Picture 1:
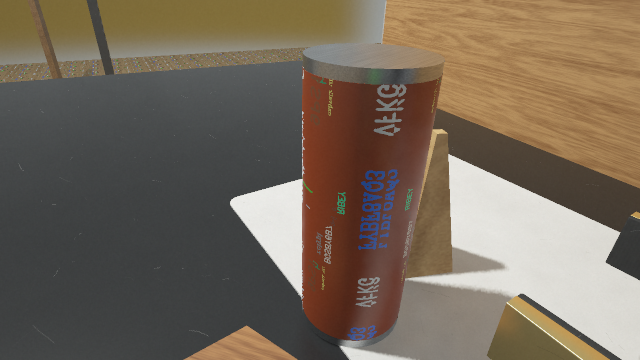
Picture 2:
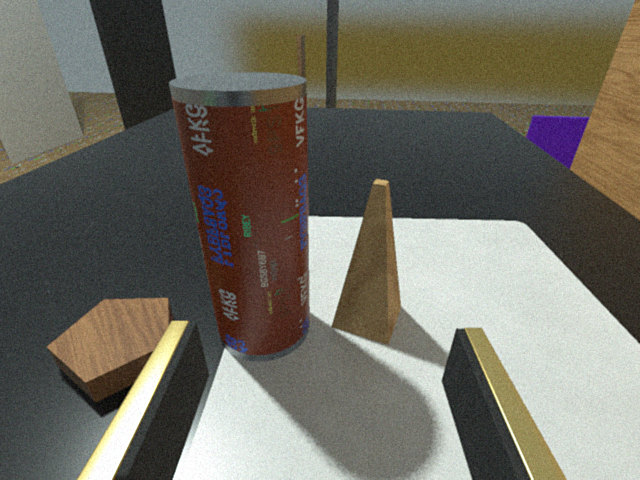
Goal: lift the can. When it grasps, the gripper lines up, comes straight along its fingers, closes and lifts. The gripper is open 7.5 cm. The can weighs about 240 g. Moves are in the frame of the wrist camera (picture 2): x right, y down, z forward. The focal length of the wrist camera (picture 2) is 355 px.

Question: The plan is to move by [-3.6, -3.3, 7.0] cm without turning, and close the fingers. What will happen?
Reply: It's held firmly, and lifts cleanly.

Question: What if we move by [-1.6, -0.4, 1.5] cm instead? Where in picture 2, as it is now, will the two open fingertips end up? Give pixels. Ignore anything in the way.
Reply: [172, 325] and [386, 329]

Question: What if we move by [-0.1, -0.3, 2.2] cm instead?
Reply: [221, 322] and [424, 327]
